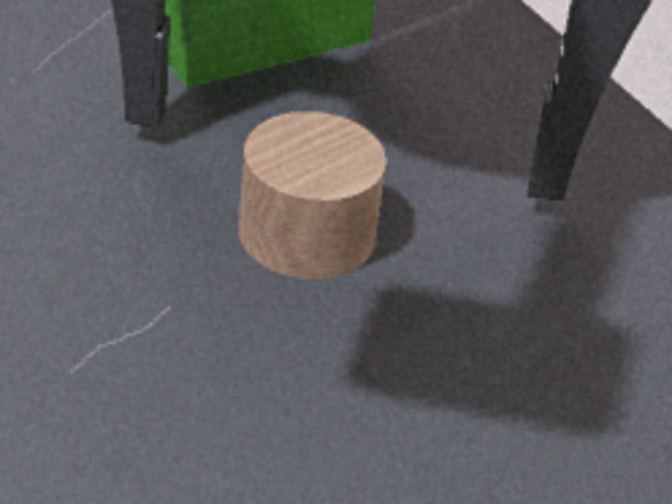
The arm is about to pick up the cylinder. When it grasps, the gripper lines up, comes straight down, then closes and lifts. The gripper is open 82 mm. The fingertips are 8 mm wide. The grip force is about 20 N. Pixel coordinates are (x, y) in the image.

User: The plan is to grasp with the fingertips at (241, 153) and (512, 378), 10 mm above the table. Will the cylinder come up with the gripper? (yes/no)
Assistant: yes
